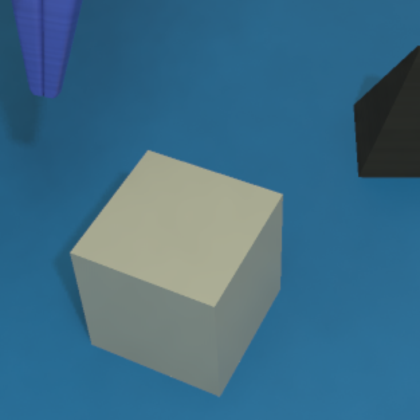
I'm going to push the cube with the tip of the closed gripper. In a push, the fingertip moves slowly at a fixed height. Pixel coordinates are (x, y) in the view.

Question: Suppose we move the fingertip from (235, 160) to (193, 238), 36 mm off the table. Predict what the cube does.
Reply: It slides along with almost no turn.
